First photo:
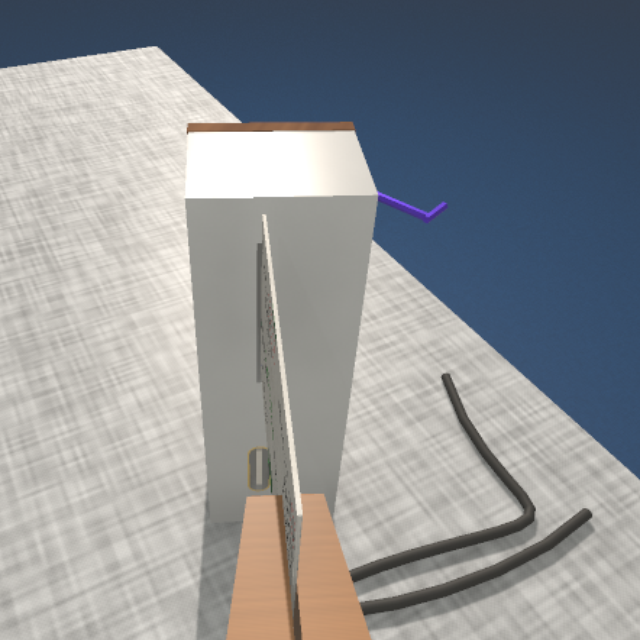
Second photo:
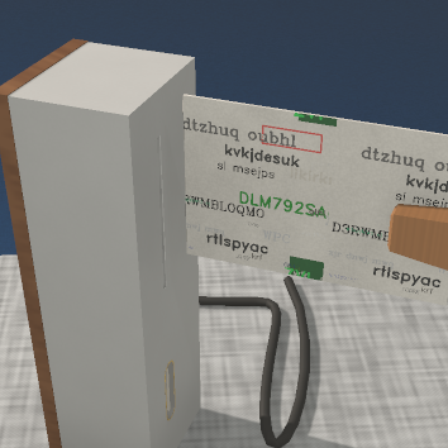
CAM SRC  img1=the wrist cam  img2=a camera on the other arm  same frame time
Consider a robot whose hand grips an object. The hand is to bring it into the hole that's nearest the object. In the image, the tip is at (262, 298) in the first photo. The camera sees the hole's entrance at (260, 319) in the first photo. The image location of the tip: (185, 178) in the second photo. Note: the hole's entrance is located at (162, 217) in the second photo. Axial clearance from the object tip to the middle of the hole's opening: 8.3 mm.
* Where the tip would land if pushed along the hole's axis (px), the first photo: (261, 279)
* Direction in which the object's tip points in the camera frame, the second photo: [-0.95, -0.21, 0.24]
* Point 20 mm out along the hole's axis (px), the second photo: (220, 228)
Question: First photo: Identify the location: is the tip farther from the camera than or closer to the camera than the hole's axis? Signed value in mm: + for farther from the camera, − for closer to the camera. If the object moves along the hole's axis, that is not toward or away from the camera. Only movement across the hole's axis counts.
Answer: -15.1
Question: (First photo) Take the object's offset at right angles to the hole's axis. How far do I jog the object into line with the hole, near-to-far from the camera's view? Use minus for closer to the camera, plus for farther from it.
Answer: +15.1 mm
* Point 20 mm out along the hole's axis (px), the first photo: (264, 366)
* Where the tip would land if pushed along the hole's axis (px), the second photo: (160, 174)
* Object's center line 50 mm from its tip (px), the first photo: (277, 441)
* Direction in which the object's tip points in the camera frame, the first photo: [-0.09, -0.66, 0.75]
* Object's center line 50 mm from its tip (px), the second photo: (340, 206)
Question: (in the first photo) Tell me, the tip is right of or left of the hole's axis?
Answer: Right
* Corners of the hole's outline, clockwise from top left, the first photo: (257, 245), (264, 244), (262, 382), (257, 382)
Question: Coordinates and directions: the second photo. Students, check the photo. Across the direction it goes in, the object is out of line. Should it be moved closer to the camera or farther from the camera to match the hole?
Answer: Farther
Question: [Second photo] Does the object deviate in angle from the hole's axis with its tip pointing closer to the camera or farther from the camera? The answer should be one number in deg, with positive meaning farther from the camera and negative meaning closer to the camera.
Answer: 0.0
